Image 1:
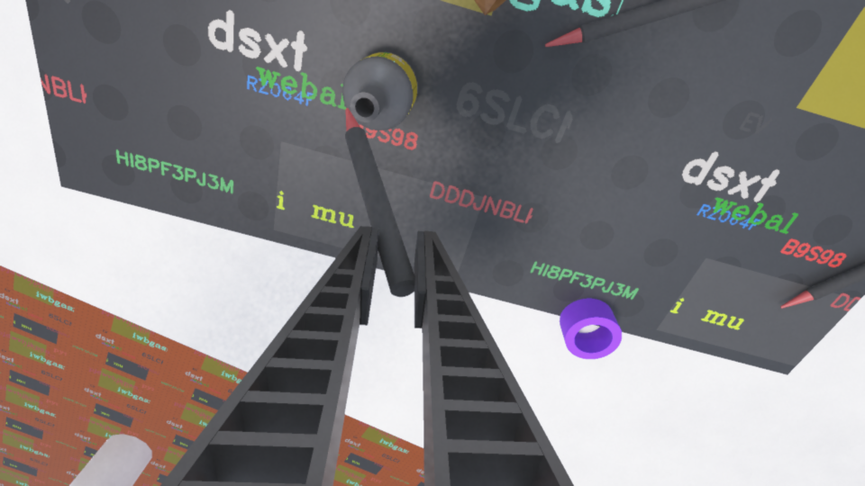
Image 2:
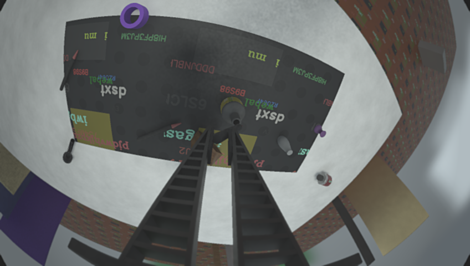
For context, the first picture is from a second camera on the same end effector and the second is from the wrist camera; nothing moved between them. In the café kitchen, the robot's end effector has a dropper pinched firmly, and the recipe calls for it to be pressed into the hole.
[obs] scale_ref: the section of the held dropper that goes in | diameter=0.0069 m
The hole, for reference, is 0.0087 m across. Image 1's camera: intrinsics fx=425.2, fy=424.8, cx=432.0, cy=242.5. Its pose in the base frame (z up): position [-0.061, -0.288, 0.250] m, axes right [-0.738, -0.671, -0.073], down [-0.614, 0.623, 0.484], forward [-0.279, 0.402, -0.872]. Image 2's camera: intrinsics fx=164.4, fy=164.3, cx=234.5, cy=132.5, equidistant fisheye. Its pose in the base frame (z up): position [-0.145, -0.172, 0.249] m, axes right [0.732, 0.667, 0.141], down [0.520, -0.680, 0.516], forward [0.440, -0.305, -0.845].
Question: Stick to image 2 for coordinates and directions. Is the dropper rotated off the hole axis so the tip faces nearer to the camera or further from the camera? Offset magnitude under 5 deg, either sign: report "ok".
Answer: further

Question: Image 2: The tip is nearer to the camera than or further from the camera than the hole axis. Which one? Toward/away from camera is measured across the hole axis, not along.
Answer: further

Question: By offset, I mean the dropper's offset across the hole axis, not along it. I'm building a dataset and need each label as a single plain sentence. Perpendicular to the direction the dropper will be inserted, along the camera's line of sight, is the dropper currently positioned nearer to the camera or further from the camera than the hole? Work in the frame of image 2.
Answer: It is positioned further from the camera.

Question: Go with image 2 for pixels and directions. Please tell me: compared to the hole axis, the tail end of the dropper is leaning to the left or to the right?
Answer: left

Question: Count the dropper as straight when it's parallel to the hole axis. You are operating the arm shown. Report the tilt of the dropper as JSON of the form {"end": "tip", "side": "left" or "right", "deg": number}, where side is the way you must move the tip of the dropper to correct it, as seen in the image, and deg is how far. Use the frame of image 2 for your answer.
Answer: {"end": "tip", "side": "left", "deg": 13}

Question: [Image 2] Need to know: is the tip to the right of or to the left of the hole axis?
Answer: right

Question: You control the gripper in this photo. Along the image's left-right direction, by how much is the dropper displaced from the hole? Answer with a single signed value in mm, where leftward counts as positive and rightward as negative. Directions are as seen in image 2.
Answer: -5.2 mm
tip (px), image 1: [347, 109]
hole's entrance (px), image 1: [364, 107]
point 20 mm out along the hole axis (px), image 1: [354, 117]
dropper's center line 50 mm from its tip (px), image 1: [372, 187]
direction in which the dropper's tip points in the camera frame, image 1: [-0.30, -0.76, 0.58]
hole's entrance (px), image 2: [236, 122]
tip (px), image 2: [241, 125]
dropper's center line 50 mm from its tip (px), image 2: [232, 130]
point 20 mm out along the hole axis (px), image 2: [238, 129]
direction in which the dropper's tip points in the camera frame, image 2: [0.24, -0.14, 0.96]
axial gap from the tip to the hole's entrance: 8.7 mm
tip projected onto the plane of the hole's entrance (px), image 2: [240, 122]
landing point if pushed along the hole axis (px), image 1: [351, 105]

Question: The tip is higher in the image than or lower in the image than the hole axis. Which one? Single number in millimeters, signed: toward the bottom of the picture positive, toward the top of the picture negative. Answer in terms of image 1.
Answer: -0.9
